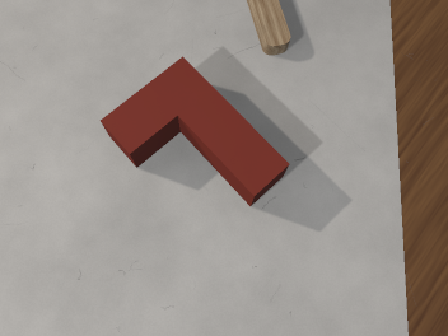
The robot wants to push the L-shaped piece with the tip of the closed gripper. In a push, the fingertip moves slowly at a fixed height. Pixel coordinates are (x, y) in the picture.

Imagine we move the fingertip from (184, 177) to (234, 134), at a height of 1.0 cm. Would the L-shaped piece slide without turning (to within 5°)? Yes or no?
No
